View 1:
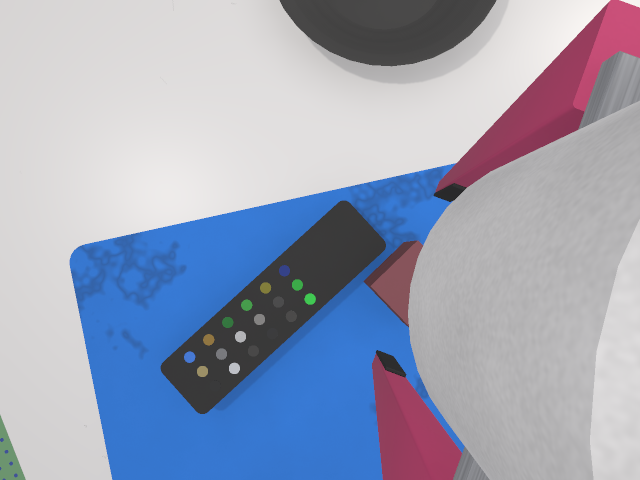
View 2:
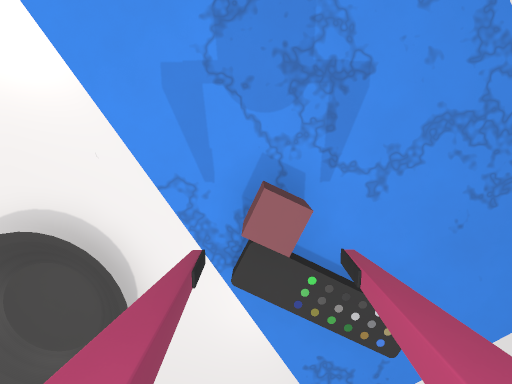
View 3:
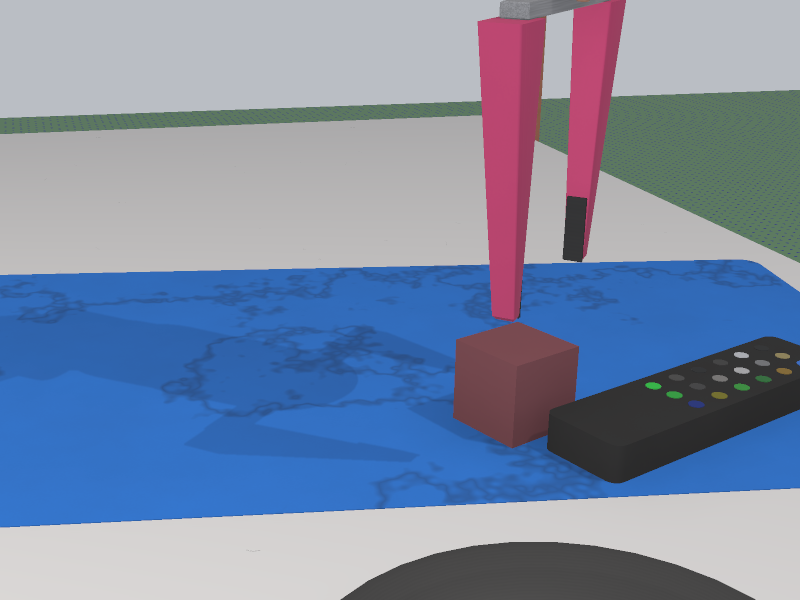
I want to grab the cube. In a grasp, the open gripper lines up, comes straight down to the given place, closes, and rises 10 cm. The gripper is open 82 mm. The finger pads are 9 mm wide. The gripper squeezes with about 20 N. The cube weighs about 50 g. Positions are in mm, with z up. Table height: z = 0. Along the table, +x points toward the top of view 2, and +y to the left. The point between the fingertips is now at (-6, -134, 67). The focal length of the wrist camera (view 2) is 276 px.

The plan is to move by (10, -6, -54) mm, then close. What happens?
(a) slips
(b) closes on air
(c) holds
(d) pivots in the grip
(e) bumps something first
c
